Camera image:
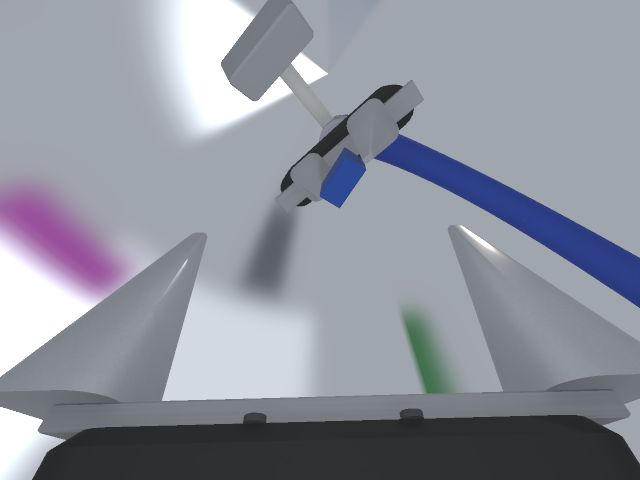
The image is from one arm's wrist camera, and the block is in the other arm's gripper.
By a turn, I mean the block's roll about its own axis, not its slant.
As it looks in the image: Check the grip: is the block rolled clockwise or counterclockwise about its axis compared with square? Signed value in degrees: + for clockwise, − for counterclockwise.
-18

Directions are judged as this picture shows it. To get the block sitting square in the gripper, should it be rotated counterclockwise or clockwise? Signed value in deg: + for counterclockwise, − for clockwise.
-18
